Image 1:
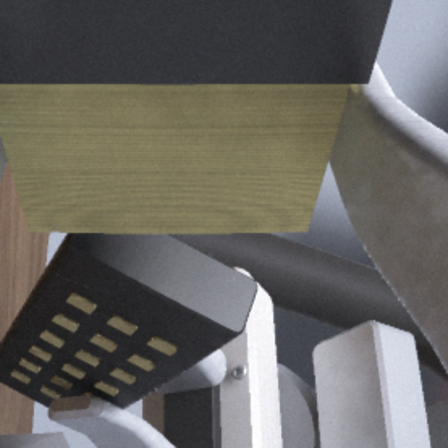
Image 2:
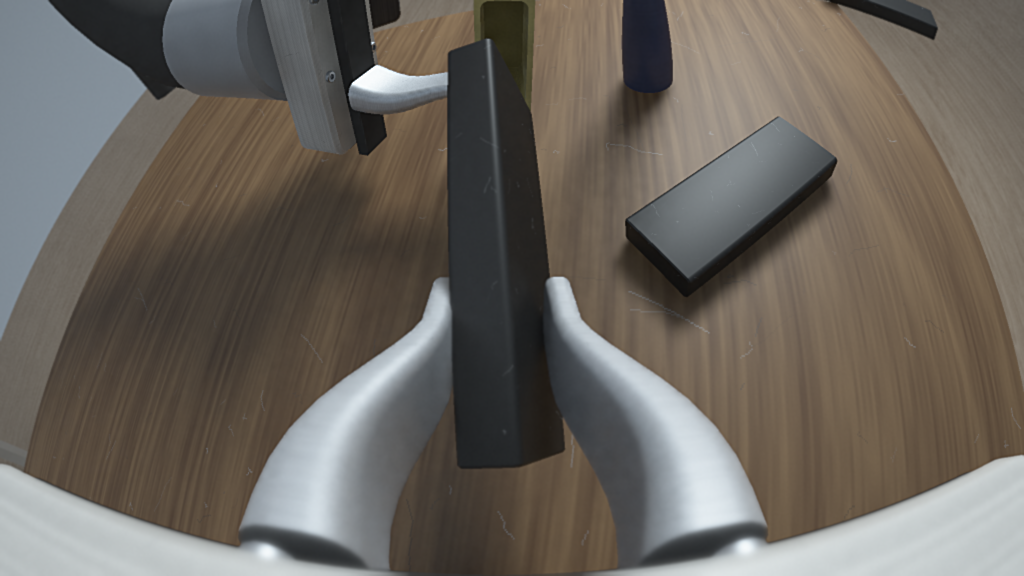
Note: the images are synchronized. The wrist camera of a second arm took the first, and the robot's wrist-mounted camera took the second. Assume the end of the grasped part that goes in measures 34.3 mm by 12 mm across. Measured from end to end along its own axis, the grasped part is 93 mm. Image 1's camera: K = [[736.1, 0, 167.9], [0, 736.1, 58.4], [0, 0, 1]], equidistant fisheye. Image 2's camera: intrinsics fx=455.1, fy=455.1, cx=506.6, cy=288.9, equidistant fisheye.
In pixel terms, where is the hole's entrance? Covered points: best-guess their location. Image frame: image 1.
(168, 182)

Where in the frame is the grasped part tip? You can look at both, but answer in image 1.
(166, 264)

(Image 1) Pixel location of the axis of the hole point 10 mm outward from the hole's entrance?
(168, 216)

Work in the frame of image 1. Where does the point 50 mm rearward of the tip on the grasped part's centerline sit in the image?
(88, 344)

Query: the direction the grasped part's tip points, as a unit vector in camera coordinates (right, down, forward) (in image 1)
[0.36, -0.60, -0.72]

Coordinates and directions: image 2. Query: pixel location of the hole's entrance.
(504, 55)

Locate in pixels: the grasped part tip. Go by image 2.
(493, 85)

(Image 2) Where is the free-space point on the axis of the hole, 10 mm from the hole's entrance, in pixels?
(504, 68)

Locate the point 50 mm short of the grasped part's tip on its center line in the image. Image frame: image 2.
(505, 256)

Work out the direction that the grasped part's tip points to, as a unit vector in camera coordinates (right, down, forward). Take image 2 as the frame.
[-0.07, -0.95, 0.30]

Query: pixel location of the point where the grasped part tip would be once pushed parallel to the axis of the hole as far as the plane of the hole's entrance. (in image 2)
(494, 56)

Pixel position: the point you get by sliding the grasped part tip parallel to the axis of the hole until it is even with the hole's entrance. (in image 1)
(166, 199)

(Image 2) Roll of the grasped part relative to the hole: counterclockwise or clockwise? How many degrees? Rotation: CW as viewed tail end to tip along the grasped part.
Counterclockwise, 21°

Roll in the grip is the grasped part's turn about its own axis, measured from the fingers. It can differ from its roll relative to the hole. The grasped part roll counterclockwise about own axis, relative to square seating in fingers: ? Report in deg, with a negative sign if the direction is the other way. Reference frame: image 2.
20

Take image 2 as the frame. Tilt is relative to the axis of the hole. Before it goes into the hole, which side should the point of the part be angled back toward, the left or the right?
It should be angled back toward the right.

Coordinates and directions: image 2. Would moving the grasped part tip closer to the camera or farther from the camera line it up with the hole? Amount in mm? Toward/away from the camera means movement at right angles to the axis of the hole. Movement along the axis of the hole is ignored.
Closer, 0.3 mm

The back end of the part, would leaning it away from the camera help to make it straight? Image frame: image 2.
No

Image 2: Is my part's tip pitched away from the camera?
No.

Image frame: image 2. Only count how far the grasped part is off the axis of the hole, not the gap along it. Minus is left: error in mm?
-3.0 mm
